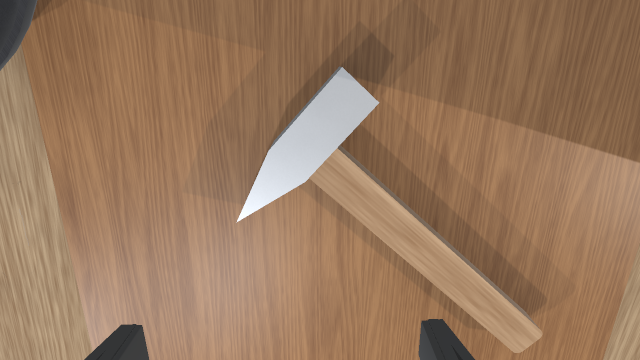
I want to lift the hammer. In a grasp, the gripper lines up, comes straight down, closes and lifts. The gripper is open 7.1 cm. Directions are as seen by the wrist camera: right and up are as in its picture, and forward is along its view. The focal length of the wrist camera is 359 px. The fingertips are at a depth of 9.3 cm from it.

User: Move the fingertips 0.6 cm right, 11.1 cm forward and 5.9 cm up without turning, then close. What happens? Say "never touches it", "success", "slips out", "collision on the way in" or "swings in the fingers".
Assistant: success

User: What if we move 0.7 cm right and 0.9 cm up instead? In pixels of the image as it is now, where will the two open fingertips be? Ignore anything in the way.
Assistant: [172, 305] and [445, 300]

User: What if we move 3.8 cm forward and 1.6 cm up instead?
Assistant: [196, 252] and [390, 249]
